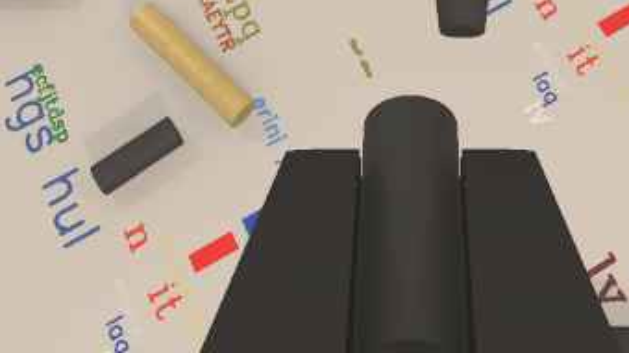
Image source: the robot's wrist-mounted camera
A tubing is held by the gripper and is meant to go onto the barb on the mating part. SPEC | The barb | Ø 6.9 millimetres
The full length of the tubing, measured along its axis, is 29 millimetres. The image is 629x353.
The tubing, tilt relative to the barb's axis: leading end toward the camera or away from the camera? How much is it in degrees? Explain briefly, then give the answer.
If it were straight, the tubing would be seen about 79° from end-on
It's seen about 48° from end-on
Its rear end leans 79 - 48 = 31° toward the camera, so its leading end points away from the camera
Final answer: 31° away

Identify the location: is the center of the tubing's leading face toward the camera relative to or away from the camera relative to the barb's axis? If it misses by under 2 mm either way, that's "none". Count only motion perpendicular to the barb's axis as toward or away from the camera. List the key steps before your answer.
Leading end at (410, 126), barb at (462, 31)
Gap along the axis ≈ 10.1 mm
Pushed straight on, it lands at (412, 41)
Its miss has a component of 10.0 px away from the camera
Scale that way ≈ 2.38 px/mm
Offset = 10.0 / 2.38 = 4.2 mm
Final answer: Away

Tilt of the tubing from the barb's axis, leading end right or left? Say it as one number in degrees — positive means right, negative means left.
-1
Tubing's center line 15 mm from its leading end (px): (410, 238)
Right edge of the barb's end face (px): (485, 32)
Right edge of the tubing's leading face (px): (457, 126)
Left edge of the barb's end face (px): (439, 31)
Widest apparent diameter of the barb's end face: 46 px
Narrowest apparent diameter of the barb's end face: 13 px
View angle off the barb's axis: 74°
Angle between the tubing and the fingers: 0°
